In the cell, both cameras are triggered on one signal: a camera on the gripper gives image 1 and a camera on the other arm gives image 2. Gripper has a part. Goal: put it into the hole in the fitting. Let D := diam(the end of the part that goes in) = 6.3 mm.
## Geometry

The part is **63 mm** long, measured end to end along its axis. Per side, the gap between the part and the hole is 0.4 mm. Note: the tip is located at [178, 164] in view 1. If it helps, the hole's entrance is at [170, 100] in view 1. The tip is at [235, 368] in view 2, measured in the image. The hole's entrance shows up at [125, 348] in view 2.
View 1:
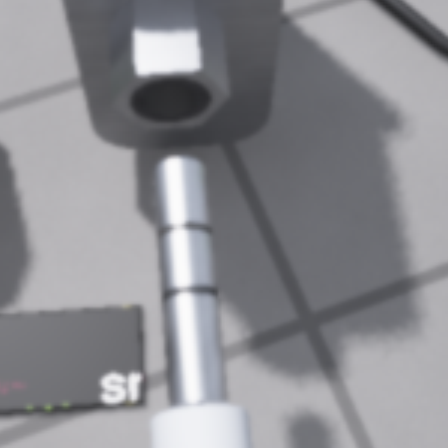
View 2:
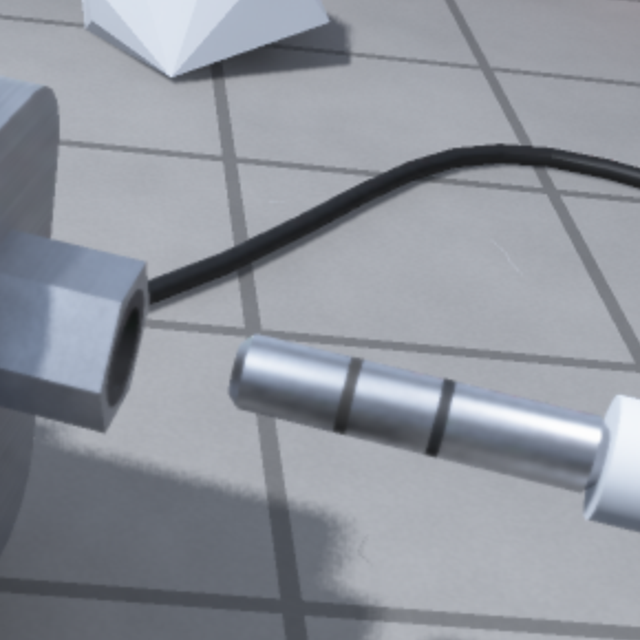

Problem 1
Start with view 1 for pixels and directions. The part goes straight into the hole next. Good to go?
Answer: Yes. It's lined up and straight, so guide it straight in.
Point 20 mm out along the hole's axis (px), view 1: [181, 248]
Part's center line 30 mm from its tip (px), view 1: [199, 417]
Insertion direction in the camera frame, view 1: [-0.08, -0.90, 0.43]
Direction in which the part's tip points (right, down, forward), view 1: [-0.09, -0.90, 0.43]
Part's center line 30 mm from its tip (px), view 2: [602, 457]
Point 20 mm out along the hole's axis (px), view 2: [361, 406]
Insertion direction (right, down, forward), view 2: [-0.96, -0.25, 0.16]
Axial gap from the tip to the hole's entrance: 9.3 mm
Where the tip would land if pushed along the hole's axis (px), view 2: [127, 341]
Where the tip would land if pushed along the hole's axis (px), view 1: [173, 98]
